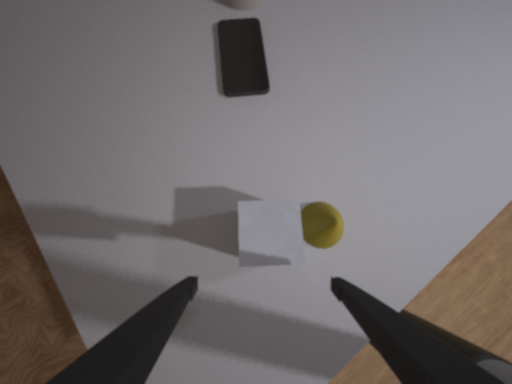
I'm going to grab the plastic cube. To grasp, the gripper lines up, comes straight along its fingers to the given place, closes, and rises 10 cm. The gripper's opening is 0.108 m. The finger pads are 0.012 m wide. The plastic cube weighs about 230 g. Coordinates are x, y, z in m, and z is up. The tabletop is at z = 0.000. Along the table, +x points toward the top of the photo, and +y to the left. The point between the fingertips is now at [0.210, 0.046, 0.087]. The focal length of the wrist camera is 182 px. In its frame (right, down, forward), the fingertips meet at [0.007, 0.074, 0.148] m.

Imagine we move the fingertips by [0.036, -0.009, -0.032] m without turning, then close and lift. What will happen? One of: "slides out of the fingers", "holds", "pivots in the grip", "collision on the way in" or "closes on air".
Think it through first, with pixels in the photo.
Open fingertips: [218, 236] and [323, 237]
Their height above the table: 0.055 m
Way in: clear.
The fingers overlap it by 0.010 m from their tips.
Width at the pads: 0.063 m
Once gripped, the pads press on it head-on.
Weight: about 230 g
Center of mass: [268, 231]
The pads can hold that.
Answer: holds

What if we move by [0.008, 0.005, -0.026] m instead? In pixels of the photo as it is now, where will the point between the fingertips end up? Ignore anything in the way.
[257, 266]

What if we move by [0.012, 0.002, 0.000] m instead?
[262, 267]

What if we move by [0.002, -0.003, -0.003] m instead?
[268, 279]

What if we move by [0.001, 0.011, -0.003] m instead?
[251, 280]
